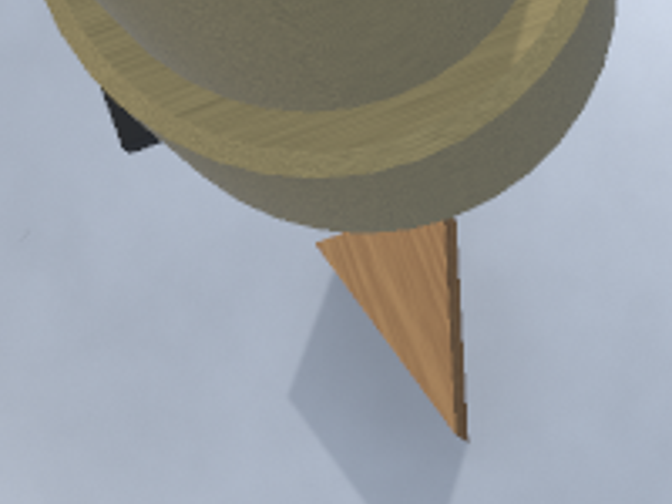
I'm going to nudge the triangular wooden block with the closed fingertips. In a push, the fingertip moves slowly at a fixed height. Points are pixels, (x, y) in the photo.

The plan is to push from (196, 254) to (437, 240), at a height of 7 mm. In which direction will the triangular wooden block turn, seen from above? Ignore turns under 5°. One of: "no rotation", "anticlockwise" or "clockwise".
clockwise
